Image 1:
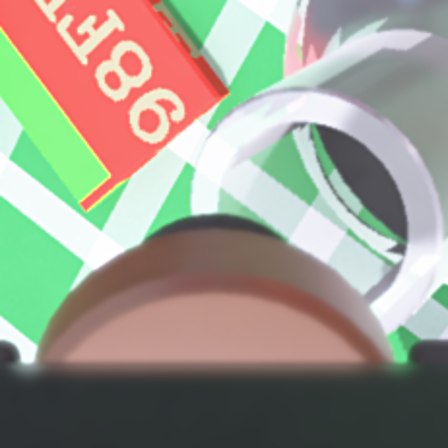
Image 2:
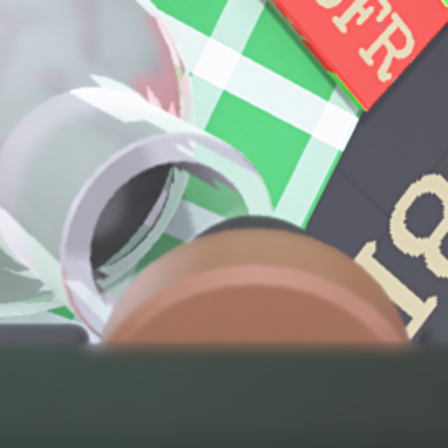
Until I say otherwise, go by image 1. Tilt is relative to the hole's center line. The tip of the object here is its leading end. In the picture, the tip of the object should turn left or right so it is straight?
right
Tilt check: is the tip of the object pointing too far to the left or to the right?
left
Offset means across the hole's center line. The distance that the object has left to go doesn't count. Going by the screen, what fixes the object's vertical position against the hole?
Bring it higher
